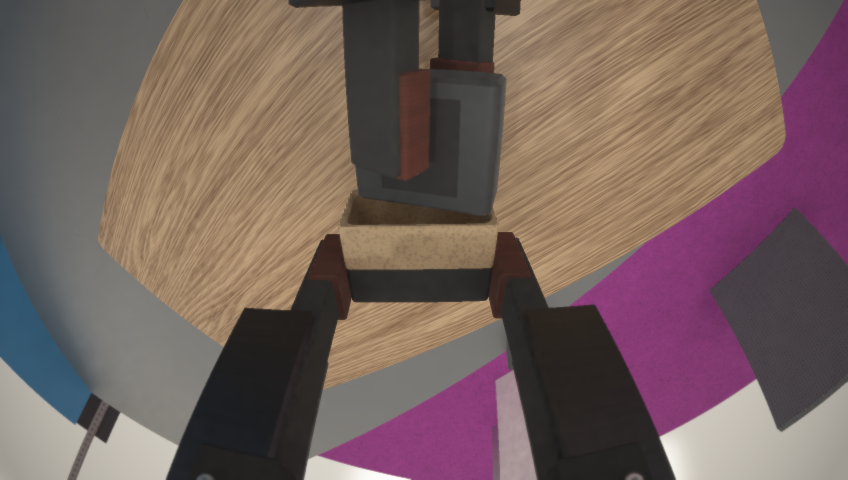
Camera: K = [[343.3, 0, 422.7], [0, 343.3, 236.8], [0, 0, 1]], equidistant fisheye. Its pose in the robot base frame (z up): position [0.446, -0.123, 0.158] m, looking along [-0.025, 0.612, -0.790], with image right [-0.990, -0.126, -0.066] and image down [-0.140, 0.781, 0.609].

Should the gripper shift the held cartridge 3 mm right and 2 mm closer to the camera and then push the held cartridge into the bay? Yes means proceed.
No. That move goes the wrong way. Twist the held cartridge 18 deg counterclockwise, as seen from its rear end. Shift the held cartridge 3 mm left and 2 mm closer to the camera. Then push it straight in.
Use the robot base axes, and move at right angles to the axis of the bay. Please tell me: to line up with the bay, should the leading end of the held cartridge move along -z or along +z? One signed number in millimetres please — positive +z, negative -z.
+2
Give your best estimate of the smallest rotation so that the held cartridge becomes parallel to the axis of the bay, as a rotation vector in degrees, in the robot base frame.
[0, 0, 0]
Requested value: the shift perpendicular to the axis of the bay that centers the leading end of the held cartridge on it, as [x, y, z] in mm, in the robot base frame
[2.9, 0.3, 2.2]
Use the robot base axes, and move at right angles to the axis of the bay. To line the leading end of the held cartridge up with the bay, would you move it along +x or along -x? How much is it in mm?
+x, 3 mm
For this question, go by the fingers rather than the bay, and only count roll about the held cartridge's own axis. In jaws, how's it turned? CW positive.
-18°
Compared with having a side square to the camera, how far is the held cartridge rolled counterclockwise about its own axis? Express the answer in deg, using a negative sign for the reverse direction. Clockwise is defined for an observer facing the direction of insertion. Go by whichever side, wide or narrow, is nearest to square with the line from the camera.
-17
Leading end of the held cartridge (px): (428, 193)
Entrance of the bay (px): (418, 205)
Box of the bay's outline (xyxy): [345, 190, 491, 223]
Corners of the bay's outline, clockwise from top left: (356, 191), (481, 190), (491, 222), (345, 223)
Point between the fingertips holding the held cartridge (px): (428, 147)
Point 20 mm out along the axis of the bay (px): (417, 142)
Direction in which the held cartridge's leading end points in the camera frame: [0.01, 0.82, 0.57]
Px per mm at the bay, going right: 3.3
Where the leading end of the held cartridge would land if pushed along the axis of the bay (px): (428, 202)
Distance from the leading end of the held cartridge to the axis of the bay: 4 mm
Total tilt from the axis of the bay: 0 deg
